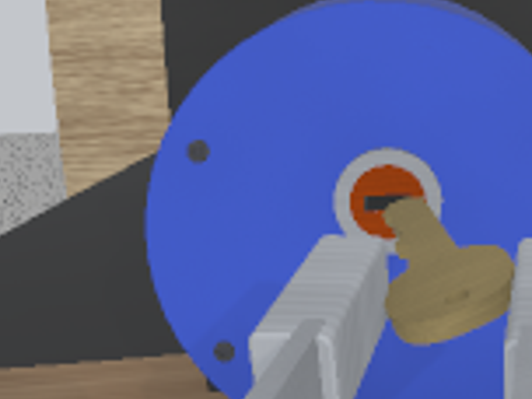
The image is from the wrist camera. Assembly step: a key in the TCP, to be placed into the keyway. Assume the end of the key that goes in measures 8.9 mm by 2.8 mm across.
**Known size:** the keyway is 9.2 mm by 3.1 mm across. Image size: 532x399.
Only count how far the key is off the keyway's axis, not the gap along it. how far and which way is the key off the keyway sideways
2.4 mm right
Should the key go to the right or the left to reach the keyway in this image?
The left
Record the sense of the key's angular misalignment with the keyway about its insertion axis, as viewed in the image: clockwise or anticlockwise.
anticlockwise
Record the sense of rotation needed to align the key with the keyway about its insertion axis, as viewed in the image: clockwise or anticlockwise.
clockwise
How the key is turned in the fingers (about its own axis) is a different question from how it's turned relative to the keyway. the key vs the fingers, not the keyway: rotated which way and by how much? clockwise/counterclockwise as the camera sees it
counterclockwise, 18°
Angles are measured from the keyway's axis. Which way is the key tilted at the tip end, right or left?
Left
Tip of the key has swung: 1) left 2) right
1
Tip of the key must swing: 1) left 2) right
2
